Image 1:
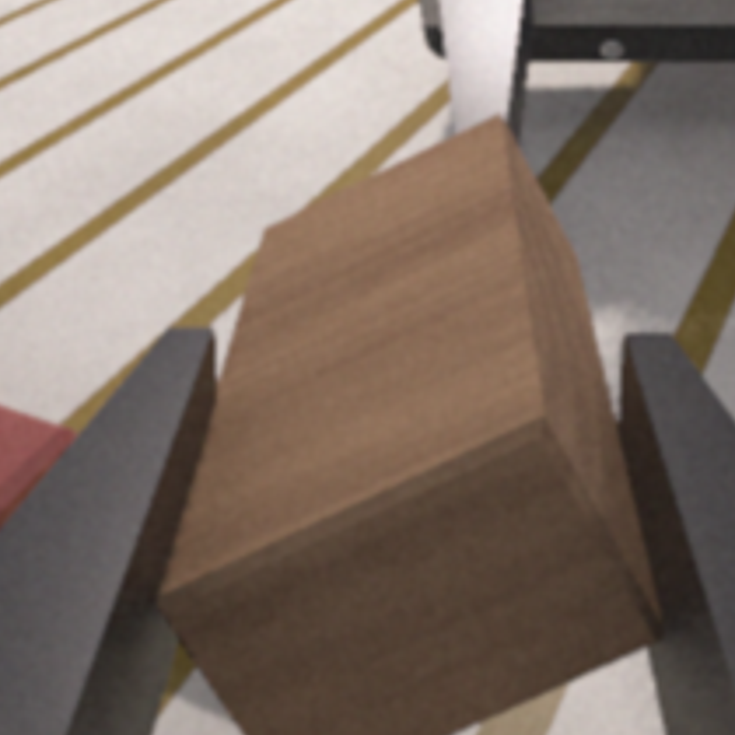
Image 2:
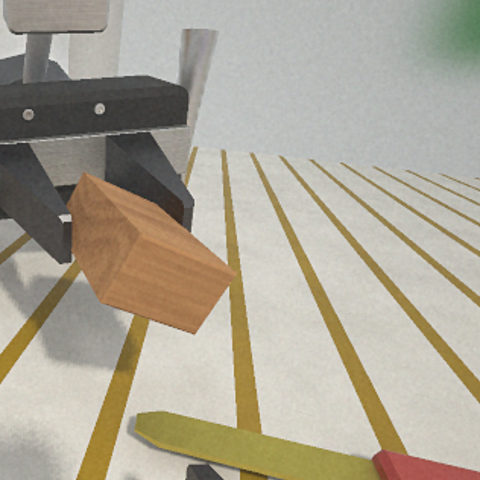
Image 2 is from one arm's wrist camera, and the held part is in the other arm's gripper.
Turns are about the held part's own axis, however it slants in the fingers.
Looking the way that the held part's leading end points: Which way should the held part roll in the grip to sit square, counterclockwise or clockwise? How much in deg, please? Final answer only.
Clockwise, 29°
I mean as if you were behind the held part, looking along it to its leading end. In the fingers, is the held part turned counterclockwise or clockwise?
Counterclockwise
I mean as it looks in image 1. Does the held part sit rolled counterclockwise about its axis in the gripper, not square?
Yes
